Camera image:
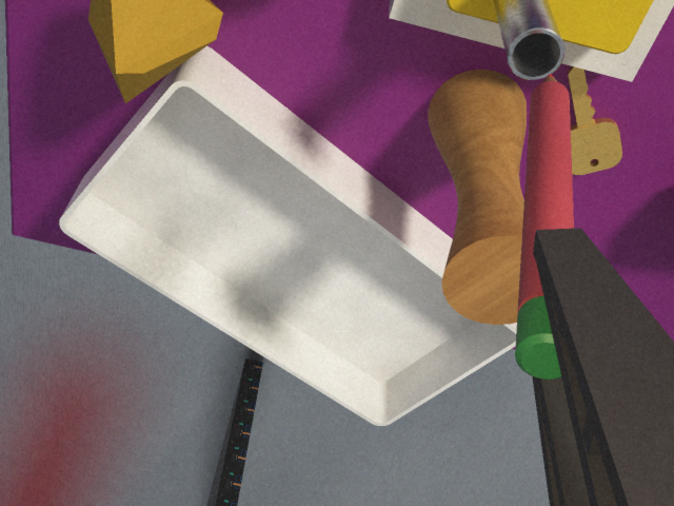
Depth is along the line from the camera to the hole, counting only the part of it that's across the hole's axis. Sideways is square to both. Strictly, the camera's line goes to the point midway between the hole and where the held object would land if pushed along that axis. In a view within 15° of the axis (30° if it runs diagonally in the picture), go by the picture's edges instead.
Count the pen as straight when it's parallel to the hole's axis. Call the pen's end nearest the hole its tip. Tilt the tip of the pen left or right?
Left
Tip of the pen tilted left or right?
Right
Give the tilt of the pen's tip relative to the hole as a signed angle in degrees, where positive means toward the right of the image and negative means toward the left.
+7°
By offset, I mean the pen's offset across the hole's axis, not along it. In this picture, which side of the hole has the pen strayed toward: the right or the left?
It has strayed toward the right.
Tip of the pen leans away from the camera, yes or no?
Yes
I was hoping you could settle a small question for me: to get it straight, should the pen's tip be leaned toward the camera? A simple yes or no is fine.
Yes
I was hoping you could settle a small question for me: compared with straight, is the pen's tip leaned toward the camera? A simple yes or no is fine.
No
